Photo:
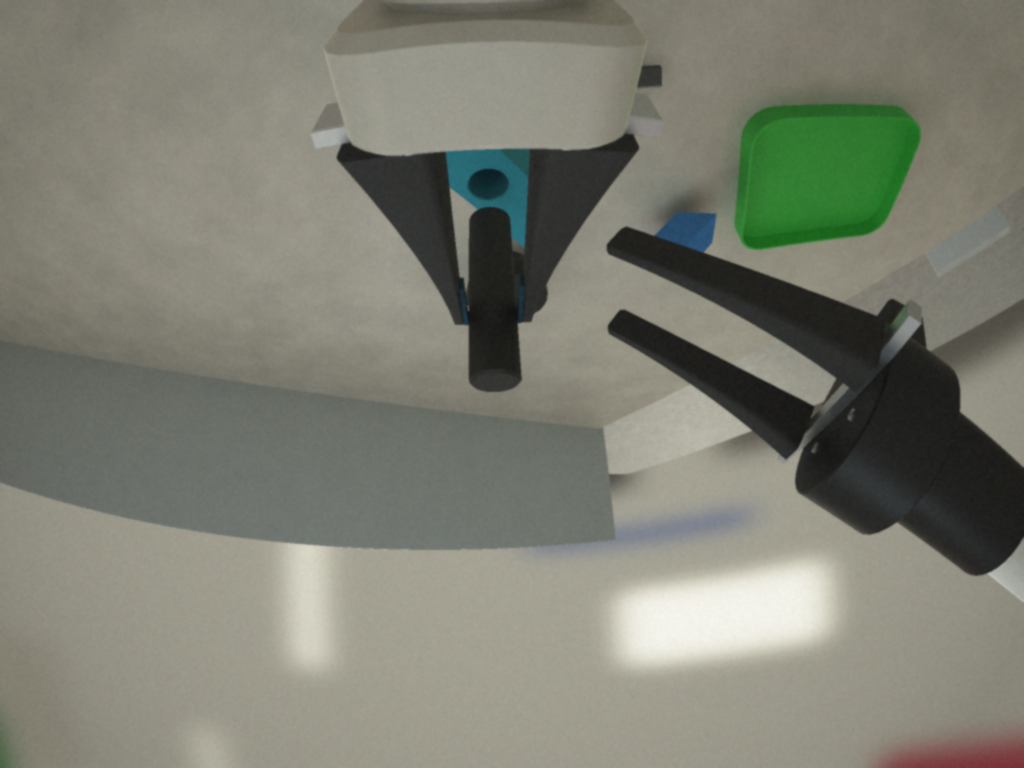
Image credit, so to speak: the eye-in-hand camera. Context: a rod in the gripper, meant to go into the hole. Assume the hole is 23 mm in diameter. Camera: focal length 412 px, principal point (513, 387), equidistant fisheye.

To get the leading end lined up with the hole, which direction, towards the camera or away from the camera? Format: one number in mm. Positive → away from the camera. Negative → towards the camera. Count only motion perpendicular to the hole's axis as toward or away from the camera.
-4.0
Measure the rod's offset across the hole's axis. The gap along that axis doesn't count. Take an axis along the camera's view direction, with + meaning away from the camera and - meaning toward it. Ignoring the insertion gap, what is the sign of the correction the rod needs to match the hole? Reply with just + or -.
-
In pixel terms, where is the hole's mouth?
(488, 184)
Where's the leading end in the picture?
(489, 220)
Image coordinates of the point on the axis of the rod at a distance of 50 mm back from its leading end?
(492, 294)
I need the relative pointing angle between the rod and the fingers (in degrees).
90°
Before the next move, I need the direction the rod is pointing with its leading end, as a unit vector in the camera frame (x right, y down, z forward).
[-0.05, -0.92, 0.39]
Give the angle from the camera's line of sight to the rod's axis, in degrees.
44°
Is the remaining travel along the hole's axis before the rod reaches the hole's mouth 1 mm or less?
no
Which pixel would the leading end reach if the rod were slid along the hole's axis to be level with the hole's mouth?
(488, 190)
